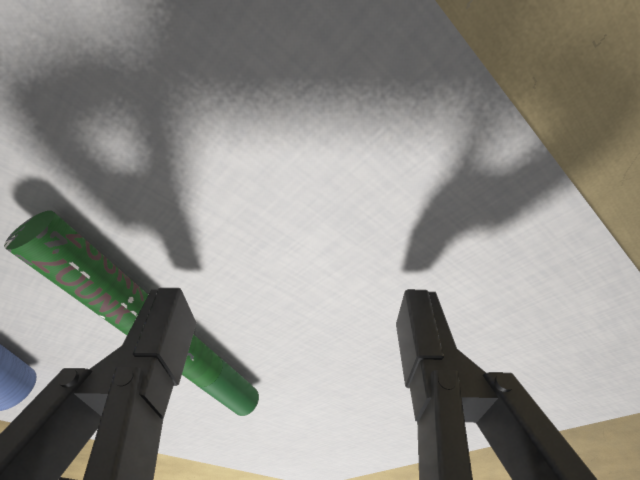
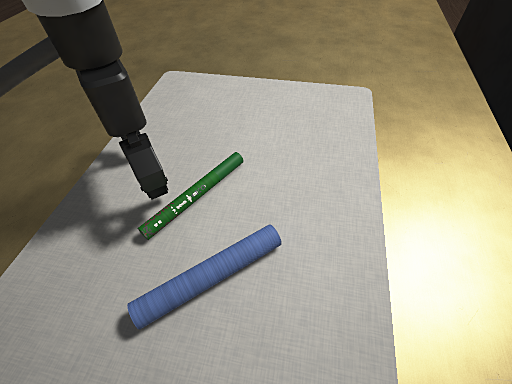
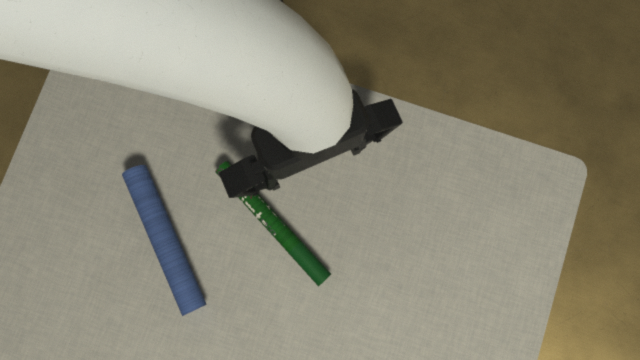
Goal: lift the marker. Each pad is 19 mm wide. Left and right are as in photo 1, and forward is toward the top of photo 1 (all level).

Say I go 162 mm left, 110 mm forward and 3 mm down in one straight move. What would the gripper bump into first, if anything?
The marker
